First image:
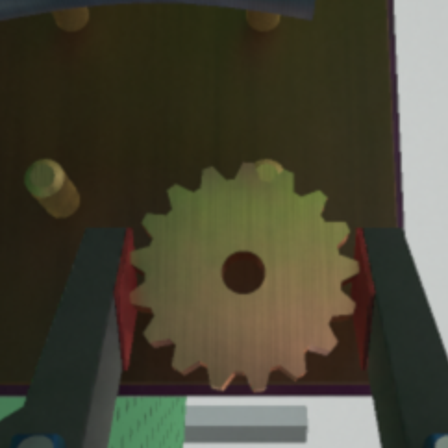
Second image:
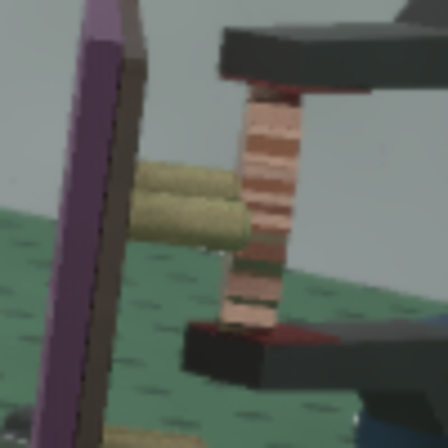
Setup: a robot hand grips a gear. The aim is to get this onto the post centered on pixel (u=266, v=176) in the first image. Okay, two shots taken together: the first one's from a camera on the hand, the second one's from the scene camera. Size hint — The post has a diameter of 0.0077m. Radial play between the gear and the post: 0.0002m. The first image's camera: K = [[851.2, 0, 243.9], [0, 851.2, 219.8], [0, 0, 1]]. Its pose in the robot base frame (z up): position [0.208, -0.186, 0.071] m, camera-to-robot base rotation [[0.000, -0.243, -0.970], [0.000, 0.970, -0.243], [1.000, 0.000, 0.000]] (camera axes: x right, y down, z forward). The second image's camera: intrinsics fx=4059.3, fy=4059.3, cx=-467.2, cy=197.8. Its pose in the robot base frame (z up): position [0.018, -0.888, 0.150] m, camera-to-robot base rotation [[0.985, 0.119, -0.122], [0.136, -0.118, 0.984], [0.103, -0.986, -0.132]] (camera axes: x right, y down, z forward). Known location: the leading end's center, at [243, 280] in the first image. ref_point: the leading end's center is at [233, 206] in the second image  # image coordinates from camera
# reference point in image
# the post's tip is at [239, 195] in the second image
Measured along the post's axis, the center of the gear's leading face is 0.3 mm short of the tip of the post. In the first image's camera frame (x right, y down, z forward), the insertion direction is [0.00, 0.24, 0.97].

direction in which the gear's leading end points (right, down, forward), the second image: [-0.98, -0.13, 0.13]
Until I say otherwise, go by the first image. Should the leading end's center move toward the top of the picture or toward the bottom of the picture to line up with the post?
up
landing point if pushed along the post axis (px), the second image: [231, 206]
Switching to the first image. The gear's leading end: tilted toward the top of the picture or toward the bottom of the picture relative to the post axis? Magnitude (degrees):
0 deg
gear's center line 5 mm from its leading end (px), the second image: [264, 210]
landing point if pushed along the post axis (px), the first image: [243, 281]
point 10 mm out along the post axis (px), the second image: [302, 202]
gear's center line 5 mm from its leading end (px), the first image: [243, 276]
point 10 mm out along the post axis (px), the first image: [267, 159]
